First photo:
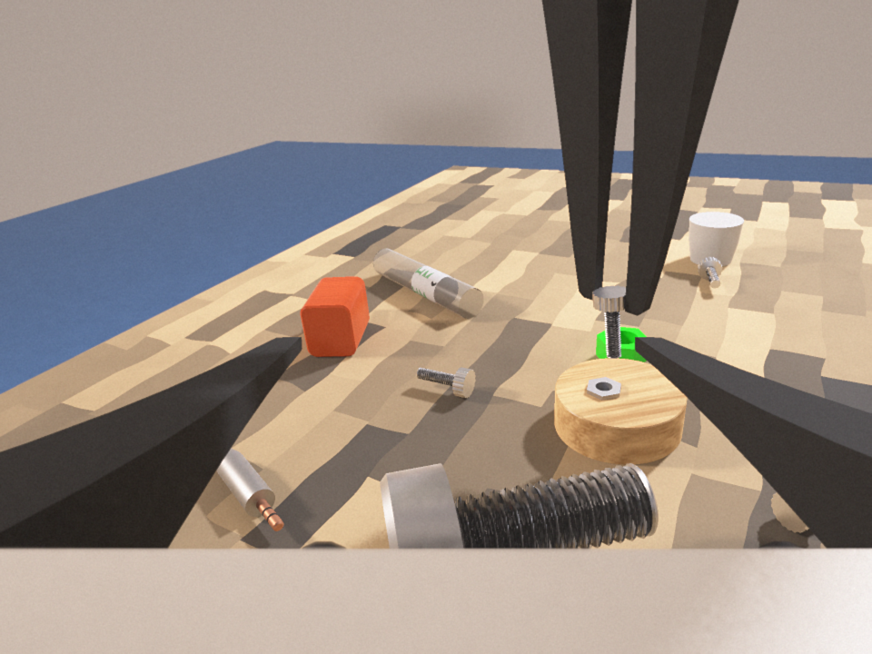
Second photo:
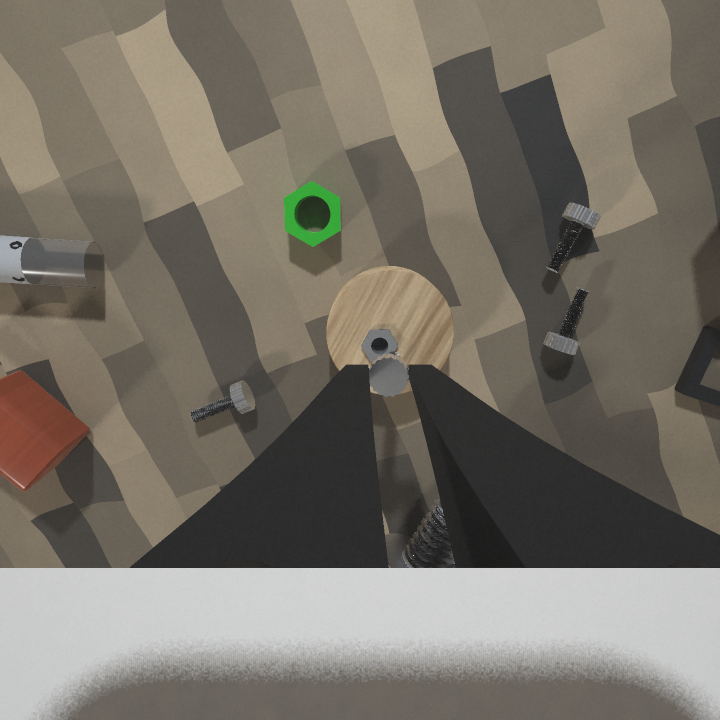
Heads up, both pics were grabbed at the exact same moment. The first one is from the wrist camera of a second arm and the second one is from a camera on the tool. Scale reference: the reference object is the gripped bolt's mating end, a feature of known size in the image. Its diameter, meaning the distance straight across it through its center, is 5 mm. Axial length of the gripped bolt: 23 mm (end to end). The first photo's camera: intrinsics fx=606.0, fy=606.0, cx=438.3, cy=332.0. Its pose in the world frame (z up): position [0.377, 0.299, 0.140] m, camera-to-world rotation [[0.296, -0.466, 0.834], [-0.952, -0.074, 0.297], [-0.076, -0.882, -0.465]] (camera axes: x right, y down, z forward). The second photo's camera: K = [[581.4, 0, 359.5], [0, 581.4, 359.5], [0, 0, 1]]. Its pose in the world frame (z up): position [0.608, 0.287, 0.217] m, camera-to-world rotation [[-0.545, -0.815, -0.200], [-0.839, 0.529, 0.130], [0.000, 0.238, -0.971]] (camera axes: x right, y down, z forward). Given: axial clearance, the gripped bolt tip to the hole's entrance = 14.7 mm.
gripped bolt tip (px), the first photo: (613, 356)
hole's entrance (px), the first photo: (604, 386)
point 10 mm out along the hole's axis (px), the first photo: (605, 362)
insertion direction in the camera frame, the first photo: [0.08, 0.88, 0.47]
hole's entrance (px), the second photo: (379, 345)
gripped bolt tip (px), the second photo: (393, 358)
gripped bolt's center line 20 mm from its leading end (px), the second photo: (389, 374)
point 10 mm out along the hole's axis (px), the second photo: (380, 352)
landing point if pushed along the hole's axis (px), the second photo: (390, 348)
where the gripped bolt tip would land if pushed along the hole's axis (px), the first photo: (611, 391)

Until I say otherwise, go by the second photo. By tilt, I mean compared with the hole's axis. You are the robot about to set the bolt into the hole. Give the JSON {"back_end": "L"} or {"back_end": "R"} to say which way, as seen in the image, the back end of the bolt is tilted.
{"back_end": "L"}

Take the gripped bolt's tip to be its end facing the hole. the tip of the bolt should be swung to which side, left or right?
left
